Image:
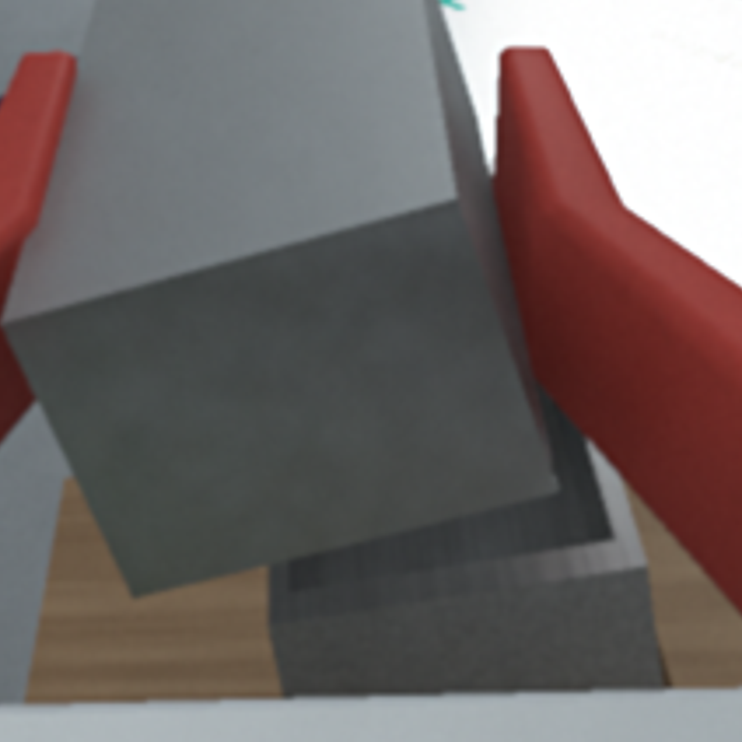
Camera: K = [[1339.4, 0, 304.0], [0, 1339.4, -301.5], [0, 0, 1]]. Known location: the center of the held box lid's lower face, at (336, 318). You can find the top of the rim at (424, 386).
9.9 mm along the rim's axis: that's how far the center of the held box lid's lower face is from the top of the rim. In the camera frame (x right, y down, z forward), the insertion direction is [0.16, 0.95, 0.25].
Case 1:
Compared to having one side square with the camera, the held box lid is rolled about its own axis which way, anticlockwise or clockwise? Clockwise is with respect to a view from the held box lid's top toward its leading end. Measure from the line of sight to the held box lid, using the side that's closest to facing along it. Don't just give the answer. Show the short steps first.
Across its leading end, its midline runs from (164, 364) to (512, 270)
Square to the camera, that would run from (165, 397) to (500, 242)
So it's rolled about 14° clockwise
=> clockwise

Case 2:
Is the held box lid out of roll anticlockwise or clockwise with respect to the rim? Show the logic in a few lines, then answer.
Across its leading end, its midline runs from (164, 364) to (512, 270)
Matched to the rim, that would run from (164, 369) to (510, 266)
So it's rolled about 2° clockwise
=> clockwise

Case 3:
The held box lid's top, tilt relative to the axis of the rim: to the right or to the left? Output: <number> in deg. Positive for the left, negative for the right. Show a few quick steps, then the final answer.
Leading end at (336, 318)
30 mm back along its center line: (244, 83)
If it were straight, that would be at (288, 67)
The difference has a component of 46.0 px to the left
At about 10.01 px/mm, that's 46.0 / 10.01 = 4.6 mm
Its top leans asin(4.6 / 30) = 9° that way, so its leading end points to the right
=> +9

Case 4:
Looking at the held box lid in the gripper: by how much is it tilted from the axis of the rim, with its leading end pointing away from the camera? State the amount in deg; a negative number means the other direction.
+2

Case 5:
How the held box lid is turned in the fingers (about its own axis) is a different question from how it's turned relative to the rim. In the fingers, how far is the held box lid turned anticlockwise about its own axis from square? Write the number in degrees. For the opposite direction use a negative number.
-1

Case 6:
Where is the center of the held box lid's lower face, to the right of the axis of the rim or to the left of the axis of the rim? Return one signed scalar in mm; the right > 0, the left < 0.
-8.0

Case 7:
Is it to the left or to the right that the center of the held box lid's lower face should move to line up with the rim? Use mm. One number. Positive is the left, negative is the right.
-8.0

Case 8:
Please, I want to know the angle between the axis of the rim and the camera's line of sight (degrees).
48

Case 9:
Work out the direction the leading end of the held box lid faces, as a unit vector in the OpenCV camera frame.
[0.31, 0.91, 0.28]

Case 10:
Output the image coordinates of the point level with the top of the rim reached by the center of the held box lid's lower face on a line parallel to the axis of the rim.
(350, 395)

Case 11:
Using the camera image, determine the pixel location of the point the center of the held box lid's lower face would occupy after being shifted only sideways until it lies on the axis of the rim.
(411, 309)
